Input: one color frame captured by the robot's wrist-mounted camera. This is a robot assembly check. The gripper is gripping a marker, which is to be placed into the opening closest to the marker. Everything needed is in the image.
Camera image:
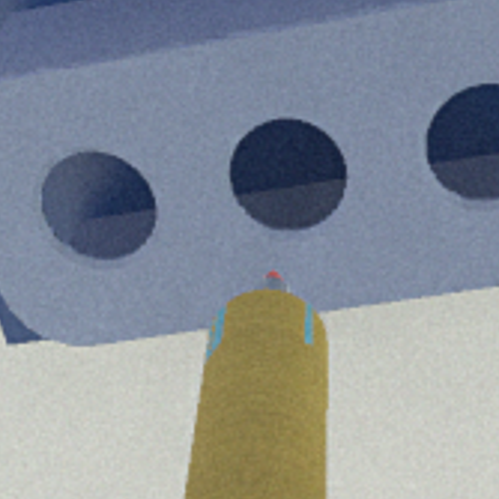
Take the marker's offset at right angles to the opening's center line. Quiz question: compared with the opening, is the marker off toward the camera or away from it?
Toward it

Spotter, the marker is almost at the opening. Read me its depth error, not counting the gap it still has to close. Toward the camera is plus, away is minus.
+5.1 mm

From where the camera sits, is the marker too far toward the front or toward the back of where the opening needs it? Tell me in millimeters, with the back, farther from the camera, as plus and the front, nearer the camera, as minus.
-5.1 mm

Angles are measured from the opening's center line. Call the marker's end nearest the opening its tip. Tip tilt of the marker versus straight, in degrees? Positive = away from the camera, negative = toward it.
+2°

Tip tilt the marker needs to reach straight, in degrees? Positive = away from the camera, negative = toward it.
-2°

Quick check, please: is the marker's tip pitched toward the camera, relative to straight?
No

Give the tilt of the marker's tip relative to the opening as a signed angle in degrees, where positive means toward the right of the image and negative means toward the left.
-2°

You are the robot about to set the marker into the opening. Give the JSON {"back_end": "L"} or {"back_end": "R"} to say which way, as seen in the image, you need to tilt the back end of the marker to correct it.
{"back_end": "L"}
